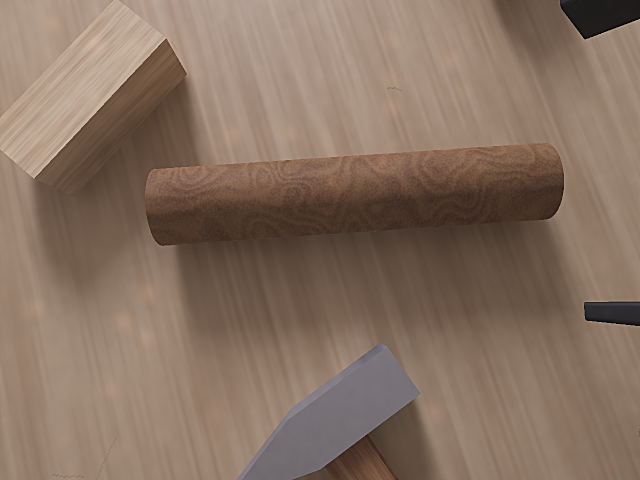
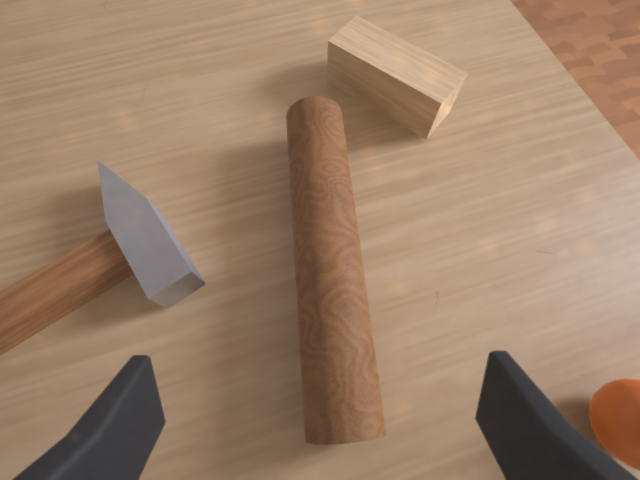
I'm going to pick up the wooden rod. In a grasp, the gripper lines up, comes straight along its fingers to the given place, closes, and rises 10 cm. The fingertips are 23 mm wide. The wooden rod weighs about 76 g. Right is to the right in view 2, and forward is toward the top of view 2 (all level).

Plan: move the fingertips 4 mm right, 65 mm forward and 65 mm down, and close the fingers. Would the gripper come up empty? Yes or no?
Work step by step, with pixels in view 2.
Open fingertips: (246, 248) and (411, 246)
Their height above the table: 11 mm
Way in: clear.
The fingers overlap it by 40 mm from their tips.
Width at the pads: 32 mm
Once gripped, the pads press on it about 5° from head-on.
Weight: about 76 g
Center of mass: (327, 247)
The pads can hold that.
Answer: No

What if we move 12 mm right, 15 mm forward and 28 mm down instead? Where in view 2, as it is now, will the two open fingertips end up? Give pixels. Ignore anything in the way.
(237, 343) and (475, 341)

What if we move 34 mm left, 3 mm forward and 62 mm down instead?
(141, 381) and (336, 378)

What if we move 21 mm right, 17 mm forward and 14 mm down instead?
(256, 331) and (521, 328)
